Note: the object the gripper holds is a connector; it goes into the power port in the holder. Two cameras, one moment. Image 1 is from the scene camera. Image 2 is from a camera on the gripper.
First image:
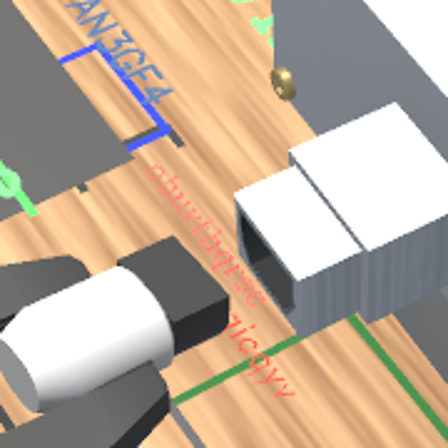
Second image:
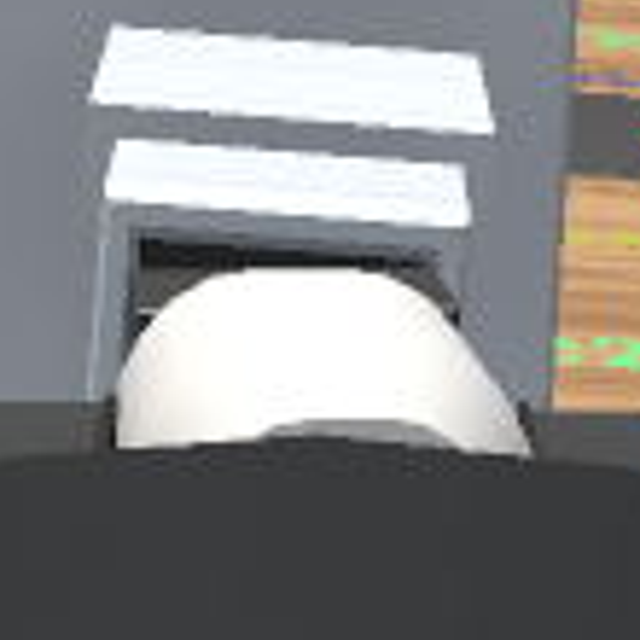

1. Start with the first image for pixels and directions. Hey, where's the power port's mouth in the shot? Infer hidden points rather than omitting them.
[266, 267]

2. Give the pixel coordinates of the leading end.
[201, 288]

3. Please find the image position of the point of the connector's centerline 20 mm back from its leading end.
[95, 338]

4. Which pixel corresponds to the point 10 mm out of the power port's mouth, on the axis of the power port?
[213, 291]

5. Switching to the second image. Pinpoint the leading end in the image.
[279, 380]

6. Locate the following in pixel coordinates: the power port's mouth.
[276, 352]

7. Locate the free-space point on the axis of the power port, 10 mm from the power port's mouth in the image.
[273, 414]

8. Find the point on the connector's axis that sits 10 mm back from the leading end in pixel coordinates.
[296, 424]

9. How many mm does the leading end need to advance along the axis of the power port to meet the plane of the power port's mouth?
12.1 mm

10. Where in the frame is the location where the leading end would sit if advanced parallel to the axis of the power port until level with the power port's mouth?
[282, 307]

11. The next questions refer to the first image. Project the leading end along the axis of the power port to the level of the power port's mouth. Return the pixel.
[266, 258]

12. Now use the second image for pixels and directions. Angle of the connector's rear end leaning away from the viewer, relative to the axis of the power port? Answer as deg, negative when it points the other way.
-7

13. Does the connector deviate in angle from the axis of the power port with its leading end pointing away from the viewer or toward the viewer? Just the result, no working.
away

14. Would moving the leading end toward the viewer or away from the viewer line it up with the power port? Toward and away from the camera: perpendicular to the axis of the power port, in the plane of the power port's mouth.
away

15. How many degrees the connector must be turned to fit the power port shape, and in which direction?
4° clockwise

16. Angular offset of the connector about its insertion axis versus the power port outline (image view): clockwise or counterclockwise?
counterclockwise

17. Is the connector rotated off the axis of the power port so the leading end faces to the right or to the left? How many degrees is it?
left, 5°

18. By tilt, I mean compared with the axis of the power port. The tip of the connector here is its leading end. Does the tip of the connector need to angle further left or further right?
Further right
